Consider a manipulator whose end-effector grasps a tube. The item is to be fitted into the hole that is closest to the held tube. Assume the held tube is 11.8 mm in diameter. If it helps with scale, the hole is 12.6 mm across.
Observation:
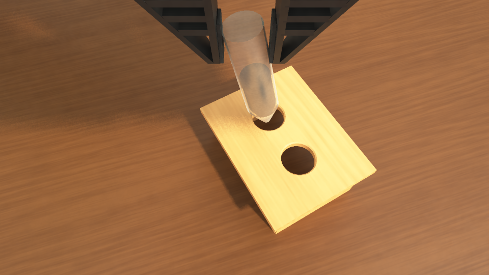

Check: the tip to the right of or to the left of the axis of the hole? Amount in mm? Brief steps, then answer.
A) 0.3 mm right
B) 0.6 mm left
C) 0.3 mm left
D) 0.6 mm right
Tip at [266, 119], hole at [268, 115]
Gap along the axis ≈ 0.4 mm
Pushed straight in, it lands at [266, 119]
Its miss has a component of 1.6 px to the left
Scale that way ≈ 2.58 px/mm
Offset = 1.6 / 2.58 = 0.6 mm
Answer: B
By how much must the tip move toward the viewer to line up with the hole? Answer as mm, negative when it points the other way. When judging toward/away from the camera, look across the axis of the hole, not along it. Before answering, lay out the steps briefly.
Tip at [266, 119], hole at [268, 115]
Gap along the axis ≈ 0.4 mm
Pushed straight in, it lands at [266, 119]
Its miss has a component of 4.1 px toward the viewer
Scale that way ≈ 2.2 px/mm
Offset = 4.1 / 2.2 = 1.9 mm
Answer: -1.9
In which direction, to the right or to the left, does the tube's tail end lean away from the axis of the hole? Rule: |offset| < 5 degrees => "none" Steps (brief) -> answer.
Tip at [266, 119]
30 mm back along its center line: [252, 67]
If it were straight, that would be at [271, 68]
The difference has a component of 18.4 px to the left
At about 3.25 px/mm, that's 18.4 / 3.25 = 5.7 mm
Its tail end leans asin(5.7 / 30) = 11° that way, so its tip points to the right
Answer: left
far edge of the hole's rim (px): [269, 102]
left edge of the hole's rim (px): [252, 114]
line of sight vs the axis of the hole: 32 degrees
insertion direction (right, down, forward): [0.00, 0.47, 0.88]
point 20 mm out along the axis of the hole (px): [271, 84]
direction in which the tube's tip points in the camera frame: [0.19, 0.48, 0.86]
